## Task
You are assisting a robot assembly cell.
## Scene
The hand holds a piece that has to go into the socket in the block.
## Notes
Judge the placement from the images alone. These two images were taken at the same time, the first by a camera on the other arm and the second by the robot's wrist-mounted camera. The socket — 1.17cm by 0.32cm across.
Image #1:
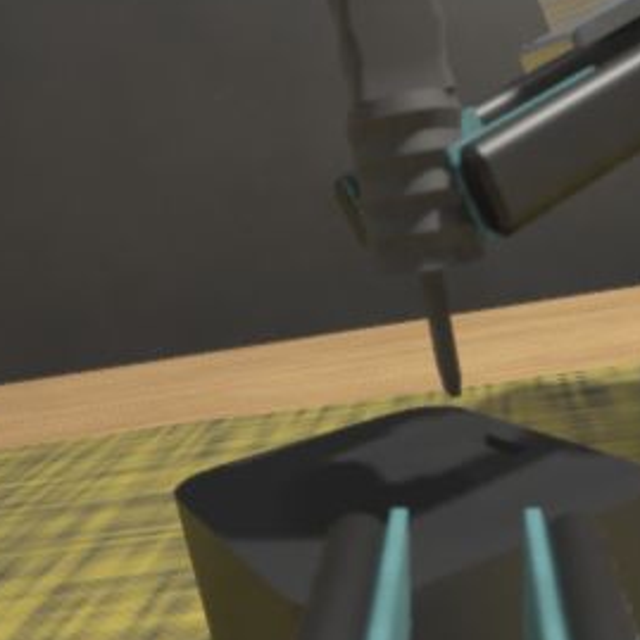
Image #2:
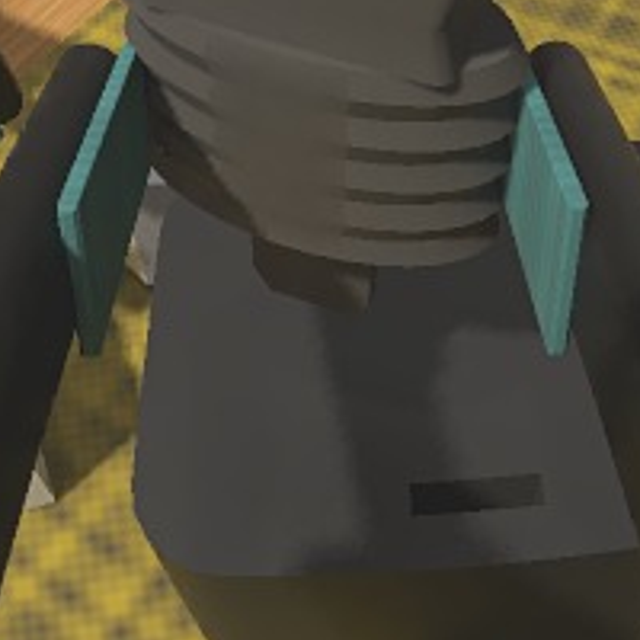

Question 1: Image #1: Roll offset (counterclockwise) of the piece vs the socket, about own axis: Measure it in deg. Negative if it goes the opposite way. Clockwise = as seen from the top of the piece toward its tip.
-23

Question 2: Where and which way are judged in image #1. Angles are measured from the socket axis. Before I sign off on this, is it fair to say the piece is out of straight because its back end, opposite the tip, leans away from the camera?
Yes

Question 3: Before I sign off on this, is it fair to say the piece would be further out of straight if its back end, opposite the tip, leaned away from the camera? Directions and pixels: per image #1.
Yes

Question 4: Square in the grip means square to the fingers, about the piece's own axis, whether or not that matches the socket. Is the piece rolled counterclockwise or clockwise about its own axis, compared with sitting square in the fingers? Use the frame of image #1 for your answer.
clockwise

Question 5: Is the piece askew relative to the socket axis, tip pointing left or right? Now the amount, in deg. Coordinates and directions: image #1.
2 degrees right

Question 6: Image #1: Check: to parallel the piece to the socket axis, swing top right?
yes

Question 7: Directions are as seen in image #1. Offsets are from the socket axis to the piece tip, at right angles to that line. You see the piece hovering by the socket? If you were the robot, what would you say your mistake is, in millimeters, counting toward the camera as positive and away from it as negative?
+18 mm

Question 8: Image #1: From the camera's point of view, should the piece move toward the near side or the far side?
Toward the far side.
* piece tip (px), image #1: (452, 392)
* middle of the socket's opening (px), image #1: (498, 443)
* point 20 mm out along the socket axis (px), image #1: (479, 308)
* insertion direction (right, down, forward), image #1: [0.14, 0.94, 0.31]
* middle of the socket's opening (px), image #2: (477, 495)
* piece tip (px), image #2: (314, 297)
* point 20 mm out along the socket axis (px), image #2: (488, 384)
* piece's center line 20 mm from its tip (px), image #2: (314, 139)
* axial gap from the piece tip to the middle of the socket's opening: 14 mm
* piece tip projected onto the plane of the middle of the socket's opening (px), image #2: (325, 377)
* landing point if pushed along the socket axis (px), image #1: (468, 494)
